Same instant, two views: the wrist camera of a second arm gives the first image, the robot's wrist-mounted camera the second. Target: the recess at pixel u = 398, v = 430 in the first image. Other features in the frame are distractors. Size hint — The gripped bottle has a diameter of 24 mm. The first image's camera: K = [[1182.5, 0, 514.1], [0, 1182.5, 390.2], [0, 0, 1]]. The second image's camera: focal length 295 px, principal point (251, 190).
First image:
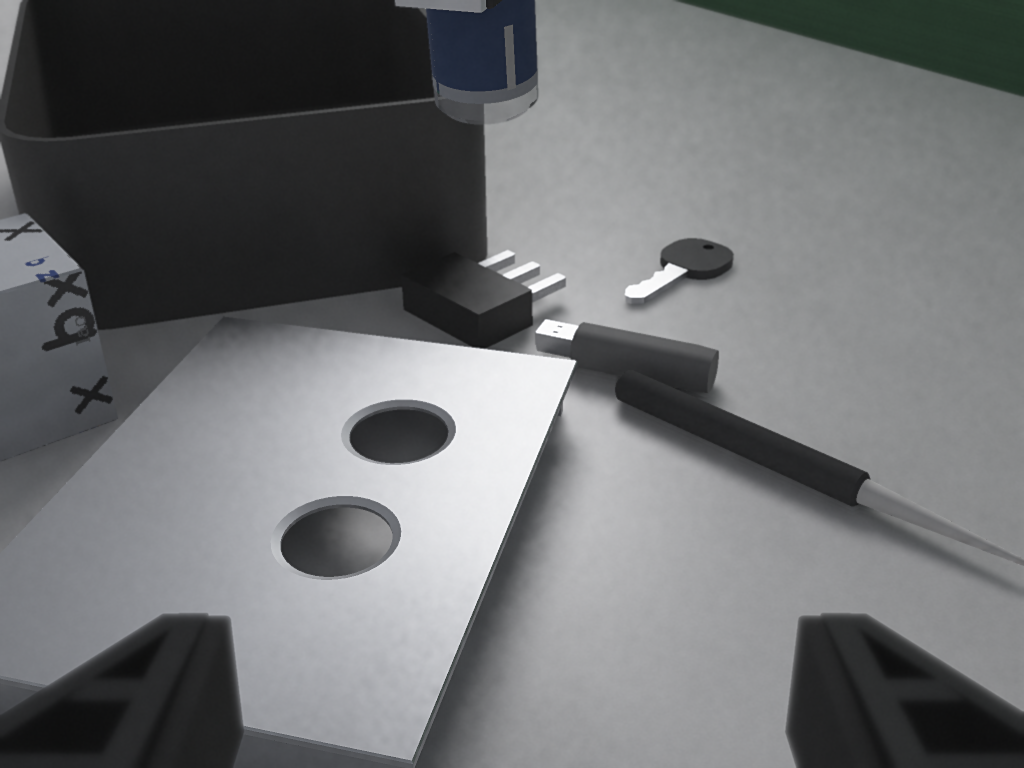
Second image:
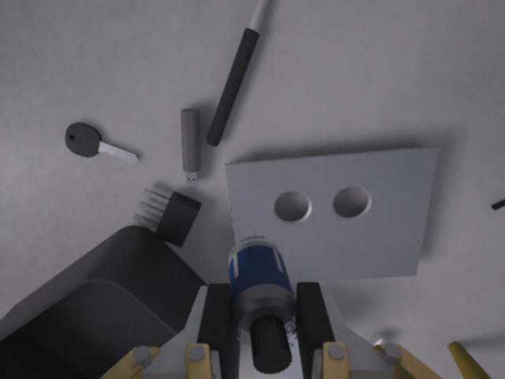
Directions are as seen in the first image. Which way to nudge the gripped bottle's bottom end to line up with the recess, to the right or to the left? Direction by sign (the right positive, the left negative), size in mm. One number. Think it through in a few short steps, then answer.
Leading end at (487, 105), recess at (398, 430)
Gap along the axis ≈ 77.8 mm
Pushed straight in, it lands at (493, 387)
Its miss has a component of 97.0 px to the right
Scale that way ≈ 3.84 px/mm
Offset = 97.0 / 3.84 = 25.3 mm
=> -25.3
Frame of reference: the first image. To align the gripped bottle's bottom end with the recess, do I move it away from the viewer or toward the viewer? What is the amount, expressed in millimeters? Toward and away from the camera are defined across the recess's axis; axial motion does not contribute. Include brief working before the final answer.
The first image: leading end at (487, 105), recess at (398, 430)
The second image: leading end at (254, 255), recess at (291, 207)
Let g be the gap along the axis, d the offset away from the first image's camera, and s the offset to the right in the first image
s ≈ 25.2 mm
In the first image it looks 73.7 mm out along the axis: 0.82 g + 0.57 d - 0.03 s = 73.7
In the second image it looks -21.8 mm across the axis (right is positive): -0.99 d - 0.15 s = -21.8
Solving: g = 78.1 mm, d = 18.2 mm
=> toward, 18.2 mm
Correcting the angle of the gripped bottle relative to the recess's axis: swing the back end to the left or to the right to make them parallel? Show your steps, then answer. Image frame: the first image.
Leading end at (487, 105)
20 mm back along its center line: (481, 21)
If it were straight, that would be at (485, 18)
The difference has a component of 4.1 px to the left
At about 4.5 px/mm, that's 4.1 / 4.5 = 0.9 mm
Its back end leans asin(0.9 / 20) = 3° that way, so its leading end points to the right
=> right
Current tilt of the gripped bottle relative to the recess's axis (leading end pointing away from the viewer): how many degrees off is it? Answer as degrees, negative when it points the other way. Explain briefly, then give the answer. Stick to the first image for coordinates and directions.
If it were straight, the gripped bottle would be seen about 71° from end-on
It's seen about 65° from end-on
Its back end leans 71 - 65 = 6° toward the viewer, so its leading end points away from the viewer
=> 6
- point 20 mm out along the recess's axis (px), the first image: (393, 363)
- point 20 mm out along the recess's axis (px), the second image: (295, 221)
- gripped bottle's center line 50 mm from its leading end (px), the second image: (271, 355)
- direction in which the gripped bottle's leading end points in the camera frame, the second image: [-0.10, -0.41, 0.91]
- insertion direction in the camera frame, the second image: [0.01, -0.41, 0.91]
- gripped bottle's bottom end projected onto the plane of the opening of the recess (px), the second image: (254, 187)
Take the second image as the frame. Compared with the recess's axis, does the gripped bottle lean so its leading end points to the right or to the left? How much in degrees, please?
left, 6 degrees
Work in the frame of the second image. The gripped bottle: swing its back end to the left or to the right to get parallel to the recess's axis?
left
